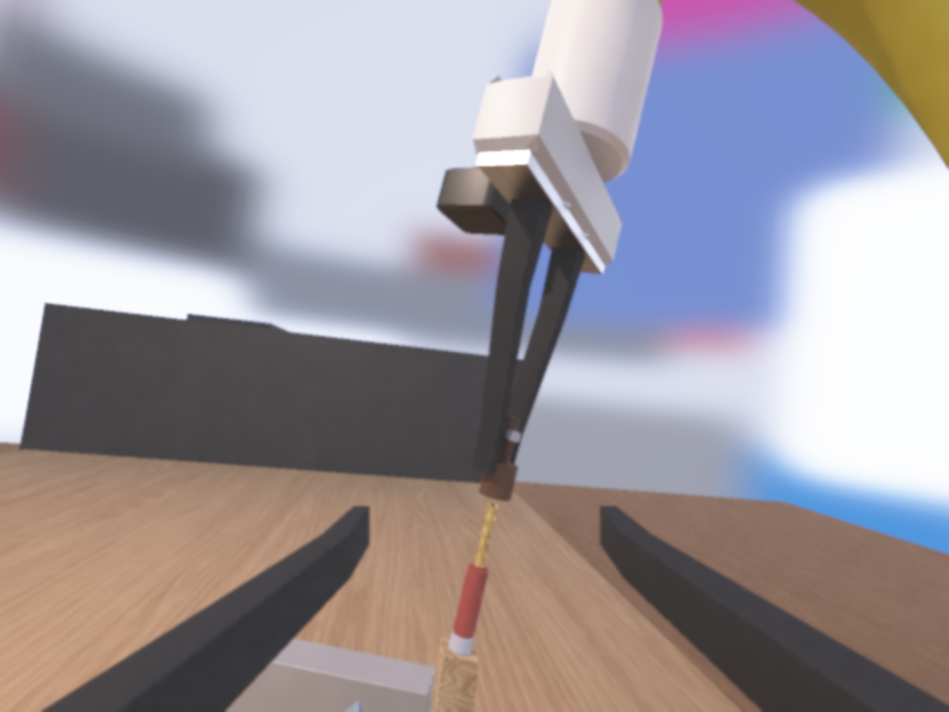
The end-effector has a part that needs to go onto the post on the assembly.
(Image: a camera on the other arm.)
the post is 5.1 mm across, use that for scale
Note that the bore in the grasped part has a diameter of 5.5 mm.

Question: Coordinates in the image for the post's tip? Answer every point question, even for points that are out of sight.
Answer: (493, 503)
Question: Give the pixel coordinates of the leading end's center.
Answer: (494, 496)
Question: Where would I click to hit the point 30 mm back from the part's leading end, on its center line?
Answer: (508, 434)
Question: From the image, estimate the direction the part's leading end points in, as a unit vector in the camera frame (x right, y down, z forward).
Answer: [-0.23, 0.97, -0.09]
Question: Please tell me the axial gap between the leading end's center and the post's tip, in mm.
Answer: 4 mm
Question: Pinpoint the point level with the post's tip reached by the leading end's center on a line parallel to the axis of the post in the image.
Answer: (492, 505)
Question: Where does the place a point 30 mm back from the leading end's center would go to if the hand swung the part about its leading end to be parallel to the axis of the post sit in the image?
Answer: (508, 434)
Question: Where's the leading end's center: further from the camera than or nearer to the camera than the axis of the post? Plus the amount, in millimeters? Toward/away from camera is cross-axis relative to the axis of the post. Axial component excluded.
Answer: Hard to tell from this view: probably between 7 mm nearer and 8 mm further. I'd look again from closer, or from another side.
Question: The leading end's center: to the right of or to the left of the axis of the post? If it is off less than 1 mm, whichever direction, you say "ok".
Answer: ok
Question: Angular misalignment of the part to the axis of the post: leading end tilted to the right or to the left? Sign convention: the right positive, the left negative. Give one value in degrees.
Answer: 0
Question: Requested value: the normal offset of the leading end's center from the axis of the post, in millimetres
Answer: 5 mm
